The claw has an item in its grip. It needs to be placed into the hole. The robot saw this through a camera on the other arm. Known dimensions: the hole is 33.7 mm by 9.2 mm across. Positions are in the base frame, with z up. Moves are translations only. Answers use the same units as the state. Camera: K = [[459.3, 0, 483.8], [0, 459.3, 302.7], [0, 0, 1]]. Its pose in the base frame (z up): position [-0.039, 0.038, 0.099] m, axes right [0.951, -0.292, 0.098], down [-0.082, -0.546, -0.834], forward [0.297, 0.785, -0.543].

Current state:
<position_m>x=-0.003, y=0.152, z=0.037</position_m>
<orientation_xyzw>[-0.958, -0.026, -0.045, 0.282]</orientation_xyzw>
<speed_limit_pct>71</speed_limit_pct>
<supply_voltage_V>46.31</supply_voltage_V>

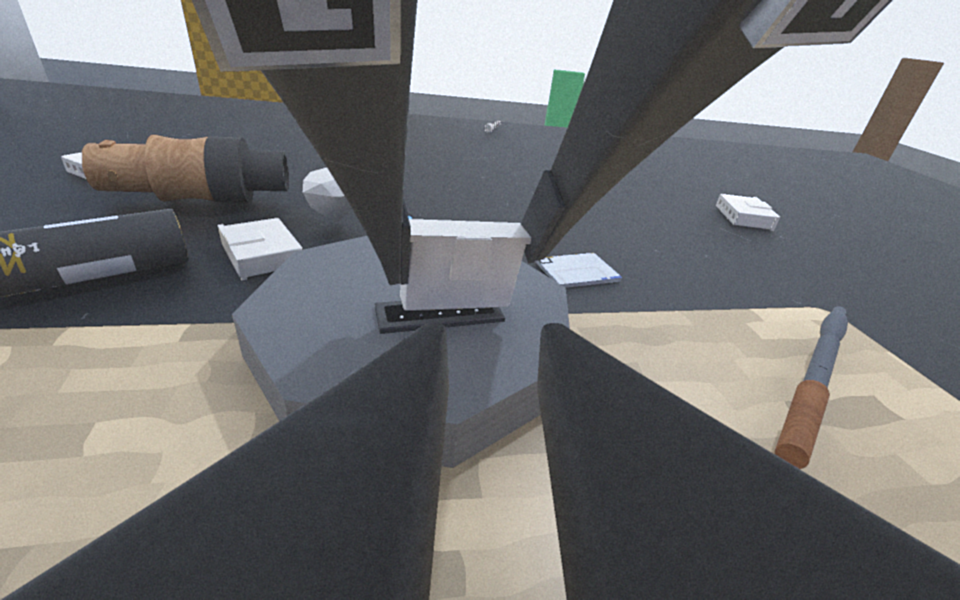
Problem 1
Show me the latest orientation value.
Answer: [-0.958, -0.026, -0.045, 0.282]

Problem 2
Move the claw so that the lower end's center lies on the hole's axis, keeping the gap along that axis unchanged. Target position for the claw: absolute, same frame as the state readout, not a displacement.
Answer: x=-0.007, y=0.155, z=0.037
